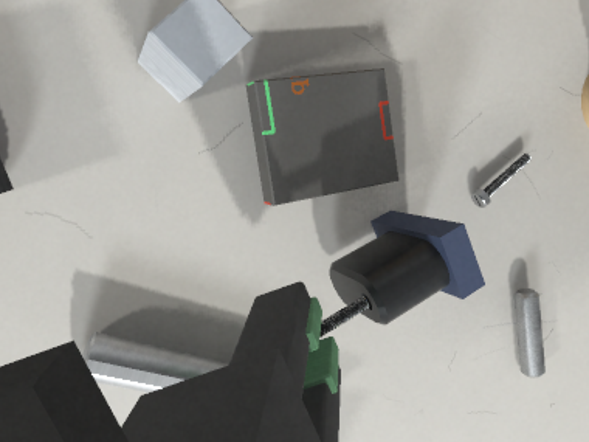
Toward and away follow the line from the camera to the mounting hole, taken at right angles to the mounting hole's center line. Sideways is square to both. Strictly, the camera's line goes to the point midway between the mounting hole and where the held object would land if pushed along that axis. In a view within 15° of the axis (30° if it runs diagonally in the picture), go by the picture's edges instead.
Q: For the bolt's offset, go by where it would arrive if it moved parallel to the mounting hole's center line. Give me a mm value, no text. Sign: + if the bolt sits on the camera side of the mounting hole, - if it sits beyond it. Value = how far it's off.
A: 2
